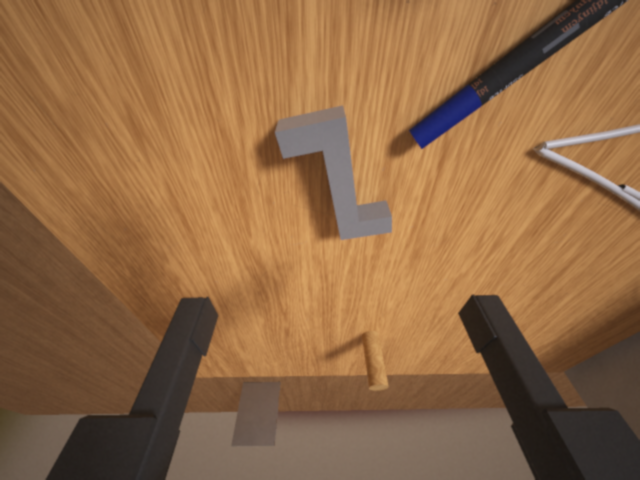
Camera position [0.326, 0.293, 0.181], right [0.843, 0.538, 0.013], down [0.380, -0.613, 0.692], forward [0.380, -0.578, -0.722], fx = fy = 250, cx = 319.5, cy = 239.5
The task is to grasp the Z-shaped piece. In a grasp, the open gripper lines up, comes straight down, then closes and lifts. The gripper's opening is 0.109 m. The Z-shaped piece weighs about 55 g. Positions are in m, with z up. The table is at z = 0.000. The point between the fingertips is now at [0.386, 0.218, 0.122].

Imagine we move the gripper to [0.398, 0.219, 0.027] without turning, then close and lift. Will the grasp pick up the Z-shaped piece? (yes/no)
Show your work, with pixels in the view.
Open fingertips: [270, 193] and [420, 192]
Their height above the table: 0.027 m
Way in: clear.
Between the pads: nothing. They close 0.004 m short of it.
Answer: no

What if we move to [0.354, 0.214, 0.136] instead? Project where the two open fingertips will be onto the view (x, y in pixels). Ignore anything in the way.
[109, 321] and [416, 318]

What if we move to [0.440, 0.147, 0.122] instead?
[263, 376] and [423, 374]

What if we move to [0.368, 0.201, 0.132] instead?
[151, 334] and [414, 331]

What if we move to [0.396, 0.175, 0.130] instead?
[206, 361] and [413, 359]

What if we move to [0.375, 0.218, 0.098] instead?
[207, 256] and [430, 254]

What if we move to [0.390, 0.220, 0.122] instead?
[224, 306] and [474, 303]

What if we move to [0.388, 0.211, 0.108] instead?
[224, 288] and [444, 286]

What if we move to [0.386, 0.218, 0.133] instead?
[206, 330] and [476, 327]
